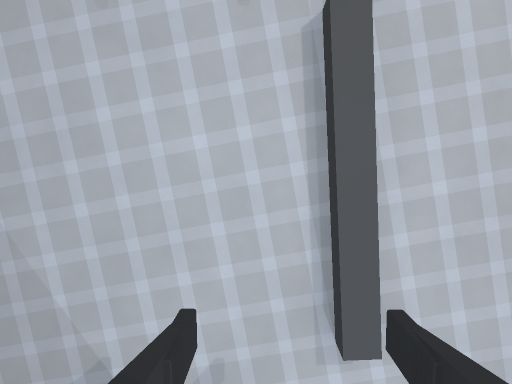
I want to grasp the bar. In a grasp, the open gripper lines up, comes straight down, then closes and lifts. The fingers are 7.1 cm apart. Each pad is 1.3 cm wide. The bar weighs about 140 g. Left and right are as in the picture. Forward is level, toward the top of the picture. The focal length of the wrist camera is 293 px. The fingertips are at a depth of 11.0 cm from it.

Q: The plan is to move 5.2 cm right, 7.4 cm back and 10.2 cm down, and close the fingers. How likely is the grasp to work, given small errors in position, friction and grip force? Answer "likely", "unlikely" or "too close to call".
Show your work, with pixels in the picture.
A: Open fingertips: (299, 350) and (395, 351)
Their height above the table: 1.0 cm
Way in: clear.
The fingers overlap it by 1.2 cm from their tips.
Width at the pads: 2.6 cm
Once gripped, the pads press on it head-on.
Weight: about 140 g
Center of mass: (351, 182), 12.2 cm horizontally from the middle of where it's gripped
The pads can hold that.
Answer: likely

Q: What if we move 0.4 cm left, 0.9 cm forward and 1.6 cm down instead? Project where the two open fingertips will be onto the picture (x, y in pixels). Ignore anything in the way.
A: (196, 289) and (361, 289)

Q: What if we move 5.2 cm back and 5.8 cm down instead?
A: (220, 359) and (341, 360)

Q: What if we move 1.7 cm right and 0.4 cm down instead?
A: (242, 324) and (426, 325)

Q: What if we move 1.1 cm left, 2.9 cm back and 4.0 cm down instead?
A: (194, 340) and (330, 341)

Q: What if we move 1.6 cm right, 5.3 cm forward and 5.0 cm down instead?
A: (247, 182) and (381, 181)

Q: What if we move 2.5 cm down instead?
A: (209, 299) and (363, 300)

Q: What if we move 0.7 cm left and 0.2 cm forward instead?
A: (179, 323) and (368, 324)
